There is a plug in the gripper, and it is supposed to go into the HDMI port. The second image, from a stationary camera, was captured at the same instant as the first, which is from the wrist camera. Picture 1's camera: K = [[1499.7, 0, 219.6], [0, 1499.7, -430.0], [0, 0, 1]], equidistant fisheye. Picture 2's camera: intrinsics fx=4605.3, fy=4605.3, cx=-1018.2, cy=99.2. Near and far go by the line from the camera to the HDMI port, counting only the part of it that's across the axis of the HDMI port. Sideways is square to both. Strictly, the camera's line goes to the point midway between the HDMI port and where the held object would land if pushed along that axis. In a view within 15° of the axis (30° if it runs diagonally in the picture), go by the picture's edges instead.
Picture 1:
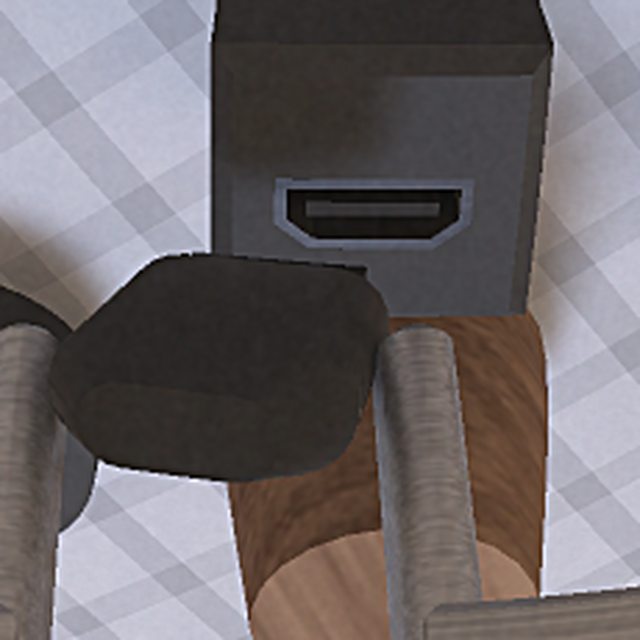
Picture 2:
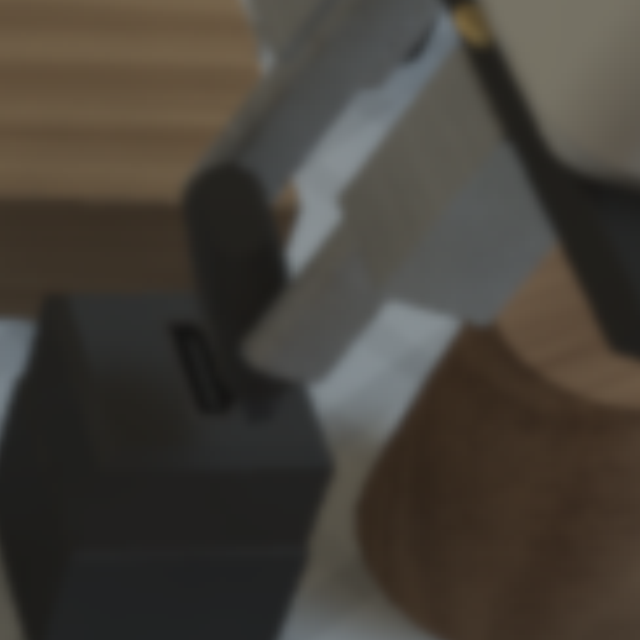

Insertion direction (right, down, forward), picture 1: [0.06, -0.14, 0.99]
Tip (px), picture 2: (253, 369)

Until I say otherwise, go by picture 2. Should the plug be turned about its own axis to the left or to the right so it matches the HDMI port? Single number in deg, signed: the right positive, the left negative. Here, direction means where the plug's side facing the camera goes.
0
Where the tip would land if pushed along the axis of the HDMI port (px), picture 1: (281, 230)
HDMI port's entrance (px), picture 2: (204, 369)

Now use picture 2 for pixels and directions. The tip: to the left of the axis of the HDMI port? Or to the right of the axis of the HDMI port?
Right

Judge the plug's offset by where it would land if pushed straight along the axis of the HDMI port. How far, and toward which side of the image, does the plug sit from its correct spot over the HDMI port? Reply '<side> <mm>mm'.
right 5mm
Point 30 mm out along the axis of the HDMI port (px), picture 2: (264, 186)
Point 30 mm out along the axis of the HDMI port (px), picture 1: (387, 446)
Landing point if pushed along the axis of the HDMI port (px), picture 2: (236, 417)
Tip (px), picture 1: (279, 285)

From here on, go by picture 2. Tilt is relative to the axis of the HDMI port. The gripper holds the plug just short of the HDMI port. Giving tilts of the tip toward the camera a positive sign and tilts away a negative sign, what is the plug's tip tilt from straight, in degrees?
-18°

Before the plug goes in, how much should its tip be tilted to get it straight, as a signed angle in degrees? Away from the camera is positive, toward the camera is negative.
-18°
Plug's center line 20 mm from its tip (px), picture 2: (241, 277)
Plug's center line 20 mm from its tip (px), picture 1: (226, 361)
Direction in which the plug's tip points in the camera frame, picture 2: [0.28, 0.56, 0.78]
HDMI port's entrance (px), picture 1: (373, 214)

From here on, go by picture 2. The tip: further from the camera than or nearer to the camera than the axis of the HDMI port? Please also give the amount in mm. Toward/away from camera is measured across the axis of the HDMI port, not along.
6 mm nearer

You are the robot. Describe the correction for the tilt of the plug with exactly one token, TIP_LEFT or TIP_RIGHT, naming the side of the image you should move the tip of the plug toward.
TIP_LEFT

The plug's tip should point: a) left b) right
a
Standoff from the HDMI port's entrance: 8 mm
